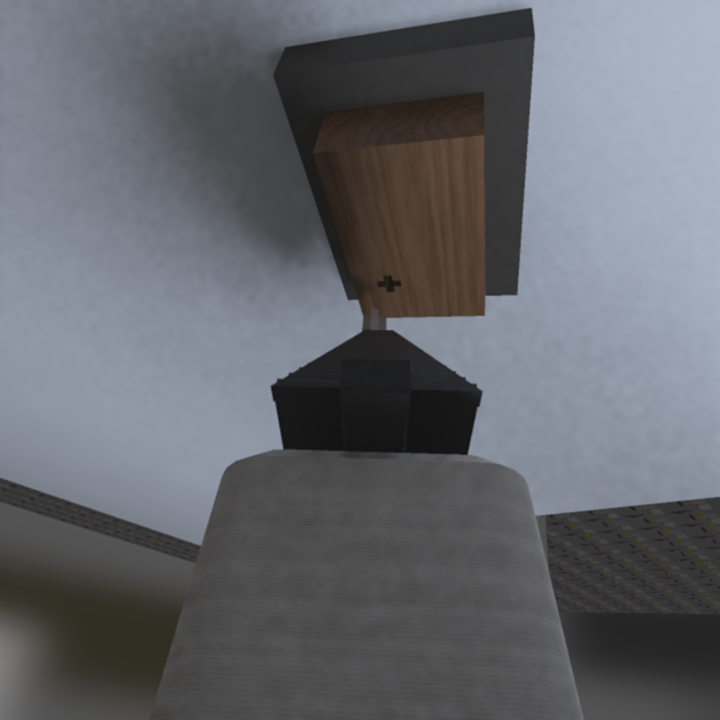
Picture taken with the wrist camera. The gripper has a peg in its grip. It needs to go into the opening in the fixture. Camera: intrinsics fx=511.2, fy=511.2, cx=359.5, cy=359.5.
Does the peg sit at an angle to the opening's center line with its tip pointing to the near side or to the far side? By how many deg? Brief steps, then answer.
If it were straight, the peg would be seen about 52° from end-on
It's seen about 29° from end-on
Its rear end leans 52 - 29 = 23° to the near side, so its tip points to the far side
=> 23° to the far side
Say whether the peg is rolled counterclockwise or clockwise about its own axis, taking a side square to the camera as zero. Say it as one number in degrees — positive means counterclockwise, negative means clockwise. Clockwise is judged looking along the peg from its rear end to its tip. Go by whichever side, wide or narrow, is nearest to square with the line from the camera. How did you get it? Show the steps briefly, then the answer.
Across its tip, its midline runs from (364, 318) to (385, 318)
Square to the camera, that would run from (364, 317) to (385, 318)
So it's rolled about 2° counterclockwise
=> +2
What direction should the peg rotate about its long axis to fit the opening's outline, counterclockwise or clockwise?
counterclockwise
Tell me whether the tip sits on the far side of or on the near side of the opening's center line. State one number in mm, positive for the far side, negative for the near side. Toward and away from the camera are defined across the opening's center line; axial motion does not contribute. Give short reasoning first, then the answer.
Tip at (374, 318), opening at (389, 283)
Gap along the axis ≈ 12.6 mm
Pushed straight in, it lands at (379, 287)
Its miss has a component of 4.8 px to the far side
Scale that way ≈ 2.15 px/mm
Offset = 4.8 / 2.15 = 2.2 mm
=> +2.2
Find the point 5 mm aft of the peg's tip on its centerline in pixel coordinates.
(374, 326)
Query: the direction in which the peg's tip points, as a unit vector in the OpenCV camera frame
[0.05, -0.55, 0.83]
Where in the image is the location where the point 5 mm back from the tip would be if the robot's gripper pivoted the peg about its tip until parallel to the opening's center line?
(372, 331)
